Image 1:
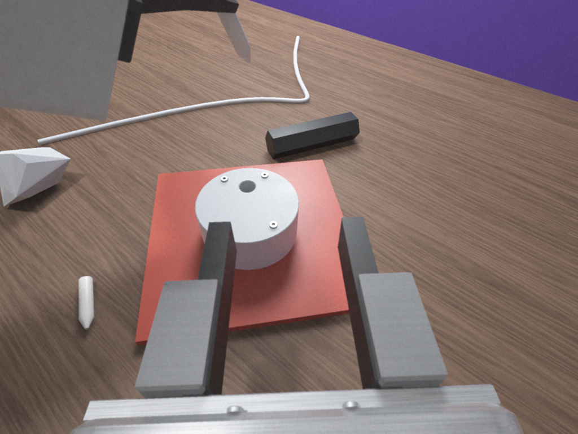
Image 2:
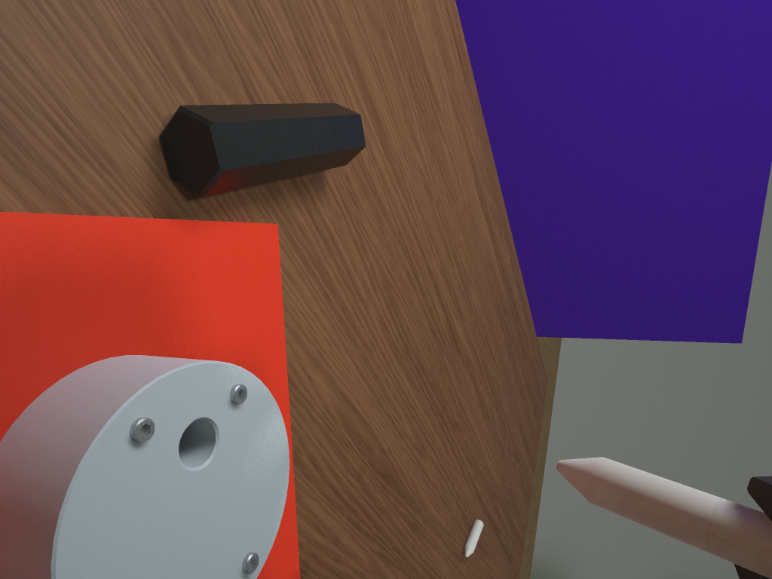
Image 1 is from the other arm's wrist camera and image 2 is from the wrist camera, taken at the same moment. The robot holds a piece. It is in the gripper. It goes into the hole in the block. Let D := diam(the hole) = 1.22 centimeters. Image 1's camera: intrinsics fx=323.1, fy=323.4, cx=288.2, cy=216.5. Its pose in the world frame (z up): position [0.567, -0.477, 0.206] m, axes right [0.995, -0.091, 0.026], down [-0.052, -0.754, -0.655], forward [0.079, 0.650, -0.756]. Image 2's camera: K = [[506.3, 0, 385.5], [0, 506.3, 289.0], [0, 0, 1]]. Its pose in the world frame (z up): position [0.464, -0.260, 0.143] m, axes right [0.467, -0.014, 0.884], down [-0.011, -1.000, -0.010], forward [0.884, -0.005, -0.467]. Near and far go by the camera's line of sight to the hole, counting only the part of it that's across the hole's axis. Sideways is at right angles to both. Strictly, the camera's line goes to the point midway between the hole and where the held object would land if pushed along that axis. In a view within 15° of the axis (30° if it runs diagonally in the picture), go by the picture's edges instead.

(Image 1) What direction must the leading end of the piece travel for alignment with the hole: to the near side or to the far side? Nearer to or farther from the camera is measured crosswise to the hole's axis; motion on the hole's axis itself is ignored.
Near side
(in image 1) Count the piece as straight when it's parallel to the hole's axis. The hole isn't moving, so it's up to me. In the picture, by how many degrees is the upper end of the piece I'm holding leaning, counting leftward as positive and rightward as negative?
21°
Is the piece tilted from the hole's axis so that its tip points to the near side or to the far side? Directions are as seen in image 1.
Far side
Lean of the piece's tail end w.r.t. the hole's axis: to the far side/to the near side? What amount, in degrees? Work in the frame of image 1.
Near side, 5°
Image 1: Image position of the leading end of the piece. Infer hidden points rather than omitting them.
(249, 62)
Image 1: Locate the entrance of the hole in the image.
(247, 186)
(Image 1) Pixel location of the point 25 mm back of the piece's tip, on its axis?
(228, 16)
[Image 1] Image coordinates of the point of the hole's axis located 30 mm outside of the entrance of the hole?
(244, 154)
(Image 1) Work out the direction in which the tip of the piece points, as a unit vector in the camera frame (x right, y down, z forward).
[0.31, 0.52, 0.80]
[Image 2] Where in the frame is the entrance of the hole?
(199, 443)
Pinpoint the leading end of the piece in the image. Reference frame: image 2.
(559, 465)
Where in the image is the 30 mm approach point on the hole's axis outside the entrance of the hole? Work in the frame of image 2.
(292, 461)
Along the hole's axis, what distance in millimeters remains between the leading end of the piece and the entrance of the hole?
88 mm
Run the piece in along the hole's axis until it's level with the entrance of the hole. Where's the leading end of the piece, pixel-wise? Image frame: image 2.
(220, 416)
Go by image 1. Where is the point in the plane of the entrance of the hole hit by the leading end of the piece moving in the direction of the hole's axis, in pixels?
(256, 180)
